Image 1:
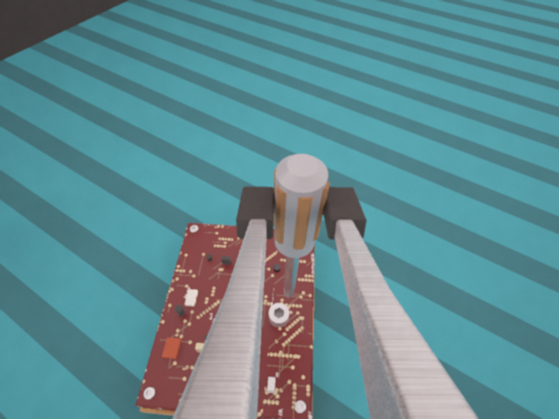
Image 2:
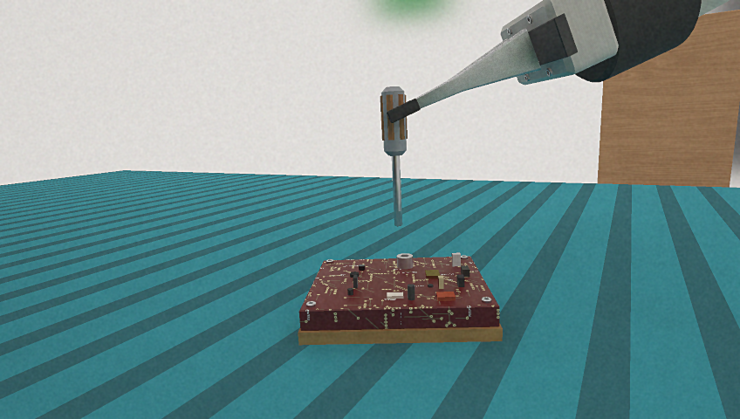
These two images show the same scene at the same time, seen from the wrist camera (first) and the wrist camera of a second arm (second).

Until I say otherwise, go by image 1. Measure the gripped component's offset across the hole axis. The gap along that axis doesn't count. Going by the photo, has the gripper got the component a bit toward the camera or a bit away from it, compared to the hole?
A bit away from the camera, 3 mm.
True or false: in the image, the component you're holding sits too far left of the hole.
False
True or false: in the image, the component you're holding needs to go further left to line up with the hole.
True
